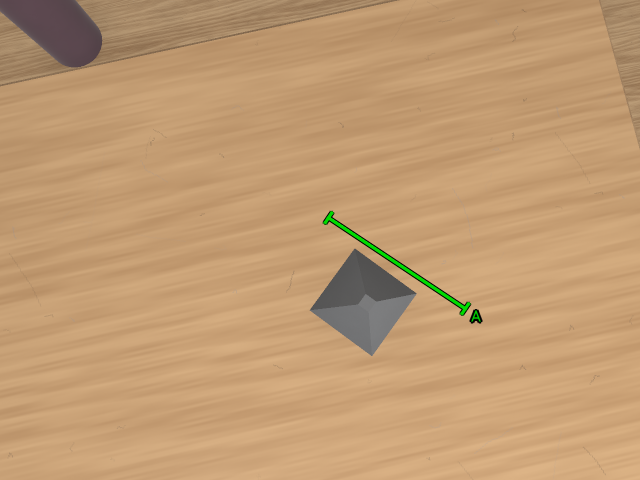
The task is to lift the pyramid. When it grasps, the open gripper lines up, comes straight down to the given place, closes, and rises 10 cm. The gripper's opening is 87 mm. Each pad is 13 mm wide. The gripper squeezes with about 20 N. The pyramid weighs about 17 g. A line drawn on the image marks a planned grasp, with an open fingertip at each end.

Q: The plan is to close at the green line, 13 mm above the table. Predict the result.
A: The fingers miss it, and close on air.

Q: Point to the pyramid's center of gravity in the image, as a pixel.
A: (364, 302)
